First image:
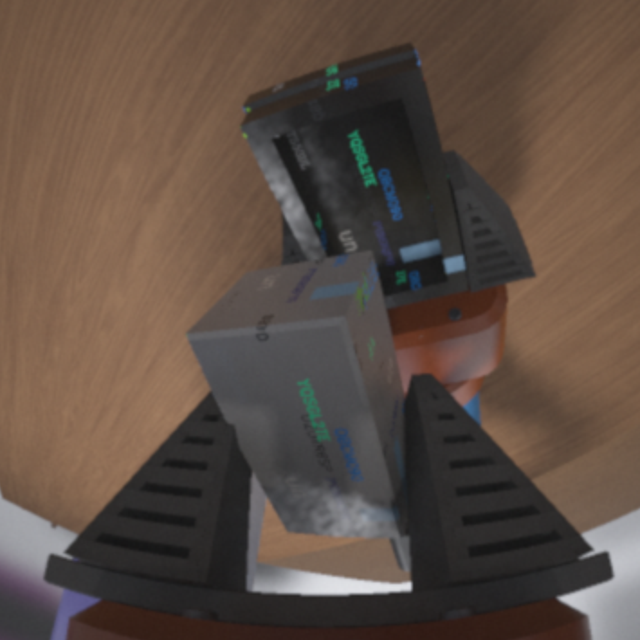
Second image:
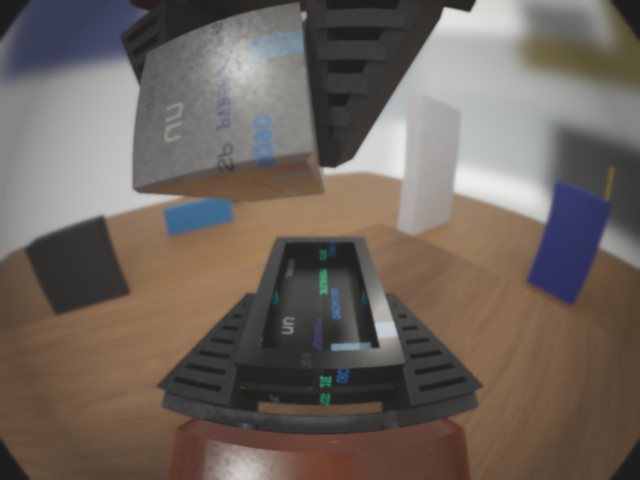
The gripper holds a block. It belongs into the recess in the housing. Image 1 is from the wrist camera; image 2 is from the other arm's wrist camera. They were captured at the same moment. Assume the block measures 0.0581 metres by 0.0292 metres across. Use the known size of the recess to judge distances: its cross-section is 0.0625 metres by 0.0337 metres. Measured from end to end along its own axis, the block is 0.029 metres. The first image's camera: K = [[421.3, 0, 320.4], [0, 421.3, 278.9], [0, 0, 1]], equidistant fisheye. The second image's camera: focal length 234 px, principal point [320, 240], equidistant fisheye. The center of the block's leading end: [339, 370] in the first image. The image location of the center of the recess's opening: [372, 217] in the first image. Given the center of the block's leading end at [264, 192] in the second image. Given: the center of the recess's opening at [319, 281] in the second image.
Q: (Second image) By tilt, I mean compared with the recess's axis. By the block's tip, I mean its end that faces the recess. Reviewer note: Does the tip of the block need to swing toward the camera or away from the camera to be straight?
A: The tip needs to swing 21° away from the camera.

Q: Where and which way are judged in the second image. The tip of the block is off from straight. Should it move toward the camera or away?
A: away

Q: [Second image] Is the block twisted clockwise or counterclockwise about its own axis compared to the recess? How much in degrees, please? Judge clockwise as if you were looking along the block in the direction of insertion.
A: 2° clockwise

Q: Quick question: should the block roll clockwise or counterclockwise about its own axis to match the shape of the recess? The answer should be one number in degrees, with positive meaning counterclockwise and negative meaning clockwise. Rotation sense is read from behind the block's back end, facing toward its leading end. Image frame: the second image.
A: +2

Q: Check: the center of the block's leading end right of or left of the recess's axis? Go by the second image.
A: left

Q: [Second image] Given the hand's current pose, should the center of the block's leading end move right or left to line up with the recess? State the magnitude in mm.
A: 15.2 mm right

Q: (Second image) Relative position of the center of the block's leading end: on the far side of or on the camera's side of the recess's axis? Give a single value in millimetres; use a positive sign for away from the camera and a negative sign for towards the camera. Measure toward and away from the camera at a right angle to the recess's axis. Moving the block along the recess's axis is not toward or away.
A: -12.6

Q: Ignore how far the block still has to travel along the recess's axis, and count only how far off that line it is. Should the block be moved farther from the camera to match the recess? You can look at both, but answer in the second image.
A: Yes

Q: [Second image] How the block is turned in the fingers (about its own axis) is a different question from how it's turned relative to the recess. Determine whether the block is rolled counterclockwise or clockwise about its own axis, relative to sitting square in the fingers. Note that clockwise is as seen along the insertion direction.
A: counterclockwise

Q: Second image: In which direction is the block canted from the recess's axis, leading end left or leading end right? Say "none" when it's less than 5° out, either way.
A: none

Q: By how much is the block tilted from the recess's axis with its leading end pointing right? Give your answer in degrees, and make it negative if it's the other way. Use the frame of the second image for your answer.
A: +3

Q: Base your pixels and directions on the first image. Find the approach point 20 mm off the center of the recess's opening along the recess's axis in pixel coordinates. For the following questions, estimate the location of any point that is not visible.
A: [376, 265]

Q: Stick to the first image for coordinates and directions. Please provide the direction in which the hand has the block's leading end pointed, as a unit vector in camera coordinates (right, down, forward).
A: [0.25, -0.41, 0.88]

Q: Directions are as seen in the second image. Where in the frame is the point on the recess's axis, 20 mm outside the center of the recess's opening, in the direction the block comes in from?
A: [319, 233]

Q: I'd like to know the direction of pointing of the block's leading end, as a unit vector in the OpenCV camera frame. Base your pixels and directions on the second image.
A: [0.09, 0.99, 0.12]

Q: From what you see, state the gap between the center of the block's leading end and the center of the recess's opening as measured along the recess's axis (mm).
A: 38.3

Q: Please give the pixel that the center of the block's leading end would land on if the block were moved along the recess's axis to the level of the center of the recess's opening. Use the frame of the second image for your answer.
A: [278, 307]

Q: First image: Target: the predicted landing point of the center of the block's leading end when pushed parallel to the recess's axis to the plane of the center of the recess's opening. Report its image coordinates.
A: [341, 265]
